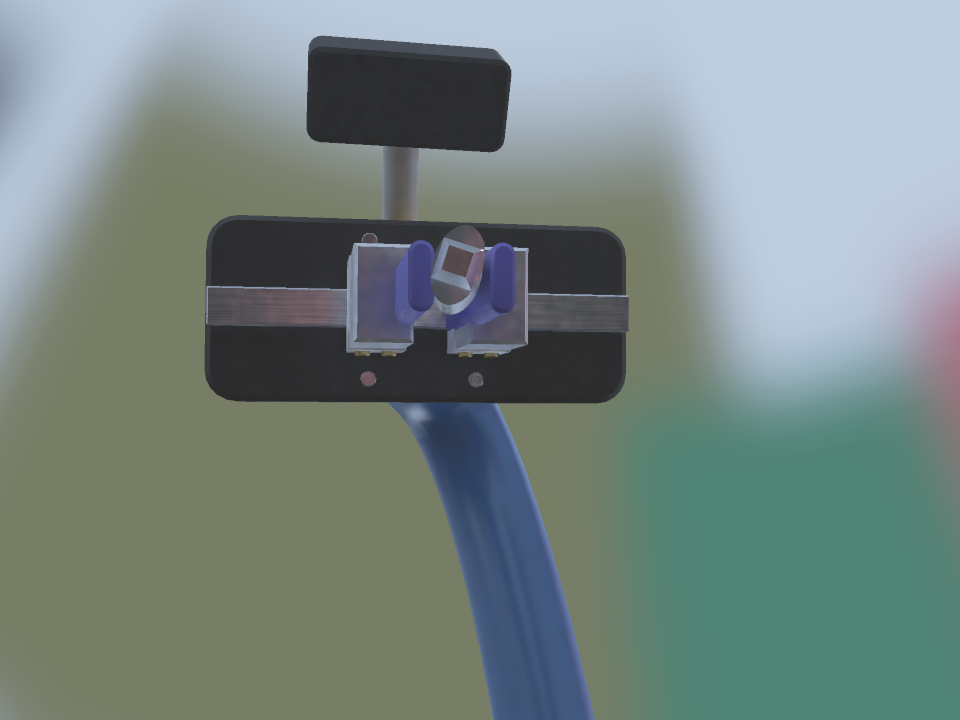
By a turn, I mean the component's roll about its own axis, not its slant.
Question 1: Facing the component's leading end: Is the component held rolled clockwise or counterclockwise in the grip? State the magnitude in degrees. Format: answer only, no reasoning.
Clockwise, 17.8°

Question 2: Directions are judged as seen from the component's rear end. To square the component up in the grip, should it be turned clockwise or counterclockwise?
Clockwise
